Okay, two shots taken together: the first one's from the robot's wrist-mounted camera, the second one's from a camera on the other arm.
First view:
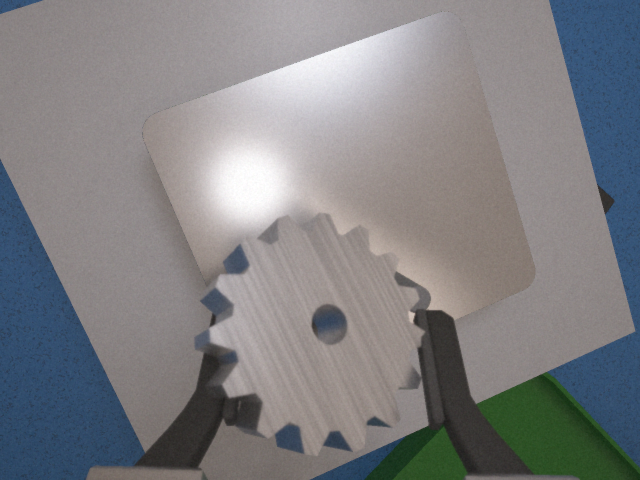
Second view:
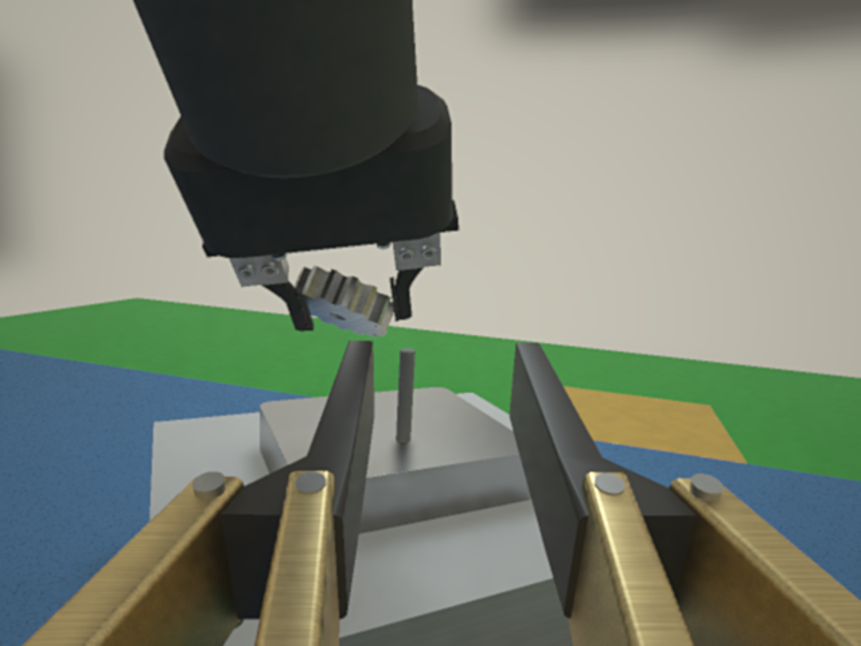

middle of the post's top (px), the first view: (418, 300)
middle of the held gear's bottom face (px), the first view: (301, 332)
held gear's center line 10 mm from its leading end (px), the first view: (324, 325)
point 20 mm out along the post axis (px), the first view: (456, 326)
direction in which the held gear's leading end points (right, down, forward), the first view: [-0.43, 0.30, 0.85]
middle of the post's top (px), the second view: (407, 349)
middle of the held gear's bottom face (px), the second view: (337, 316)
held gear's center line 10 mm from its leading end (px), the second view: (346, 294)
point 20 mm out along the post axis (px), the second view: (410, 302)
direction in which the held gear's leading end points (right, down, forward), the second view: [-0.32, 0.91, -0.28]
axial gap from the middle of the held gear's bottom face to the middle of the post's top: 13.2 mm
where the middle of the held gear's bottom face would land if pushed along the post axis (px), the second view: (337, 348)
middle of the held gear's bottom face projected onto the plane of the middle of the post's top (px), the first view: (295, 314)

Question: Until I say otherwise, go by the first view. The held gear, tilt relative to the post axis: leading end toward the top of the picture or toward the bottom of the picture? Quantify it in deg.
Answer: 24° down

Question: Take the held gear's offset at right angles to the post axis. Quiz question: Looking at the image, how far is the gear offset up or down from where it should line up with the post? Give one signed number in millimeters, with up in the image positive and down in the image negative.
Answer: -2.0 mm

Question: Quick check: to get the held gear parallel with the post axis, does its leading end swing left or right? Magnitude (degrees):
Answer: 18° right

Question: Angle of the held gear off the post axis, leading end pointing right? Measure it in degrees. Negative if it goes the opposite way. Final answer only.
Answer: -18

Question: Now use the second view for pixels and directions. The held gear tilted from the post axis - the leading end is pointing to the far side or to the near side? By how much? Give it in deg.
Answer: 25° to the near side
